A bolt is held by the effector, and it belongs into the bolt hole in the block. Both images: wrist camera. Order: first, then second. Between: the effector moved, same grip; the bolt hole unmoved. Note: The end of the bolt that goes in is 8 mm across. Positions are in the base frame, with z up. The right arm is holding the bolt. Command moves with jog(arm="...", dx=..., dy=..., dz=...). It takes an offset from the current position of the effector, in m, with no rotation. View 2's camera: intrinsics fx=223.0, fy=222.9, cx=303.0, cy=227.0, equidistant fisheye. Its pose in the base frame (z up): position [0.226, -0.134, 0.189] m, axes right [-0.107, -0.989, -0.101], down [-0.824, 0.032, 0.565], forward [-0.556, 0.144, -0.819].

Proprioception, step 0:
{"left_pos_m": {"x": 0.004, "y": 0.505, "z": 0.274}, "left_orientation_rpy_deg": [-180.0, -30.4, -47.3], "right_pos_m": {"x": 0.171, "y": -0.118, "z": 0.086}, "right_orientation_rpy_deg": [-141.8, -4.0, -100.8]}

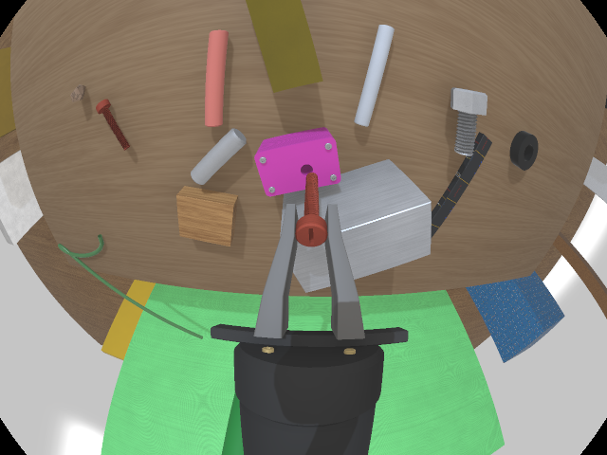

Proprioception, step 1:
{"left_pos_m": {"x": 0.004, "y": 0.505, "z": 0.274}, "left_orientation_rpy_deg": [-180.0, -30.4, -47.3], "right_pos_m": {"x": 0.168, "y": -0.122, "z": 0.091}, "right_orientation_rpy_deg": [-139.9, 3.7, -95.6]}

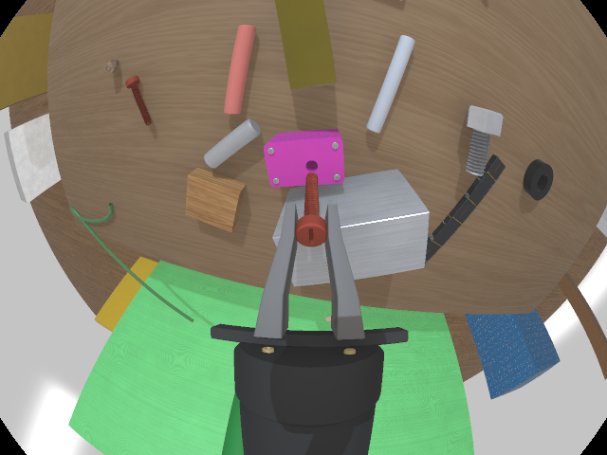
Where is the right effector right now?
{"x": 0.168, "y": -0.122, "z": 0.091}
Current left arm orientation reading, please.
[-180.0, -30.4, -47.3]
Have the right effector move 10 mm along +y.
jog(arm="right", dx=0.000, dy=0.010, dz=0.000)
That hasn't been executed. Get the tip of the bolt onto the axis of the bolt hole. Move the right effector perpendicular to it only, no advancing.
jog(arm="right", dx=0.004, dy=0.001, dz=0.000)
